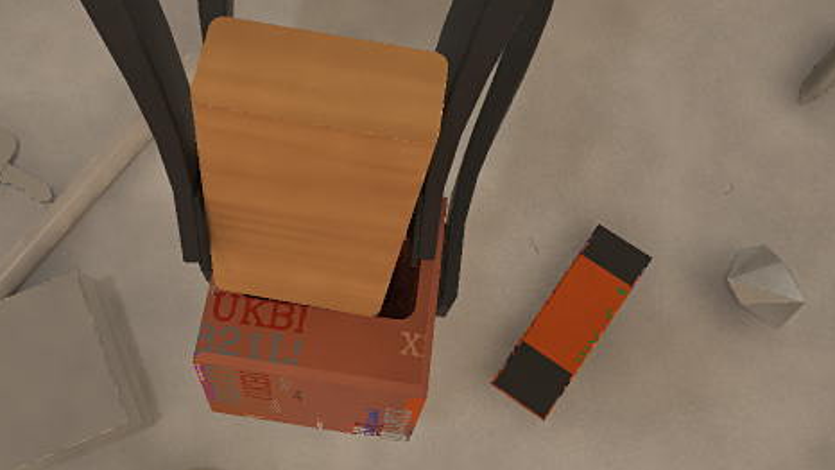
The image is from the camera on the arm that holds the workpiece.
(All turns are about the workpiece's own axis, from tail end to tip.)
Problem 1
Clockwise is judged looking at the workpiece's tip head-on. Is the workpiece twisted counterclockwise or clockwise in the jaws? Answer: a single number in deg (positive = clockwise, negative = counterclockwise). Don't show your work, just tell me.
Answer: -11
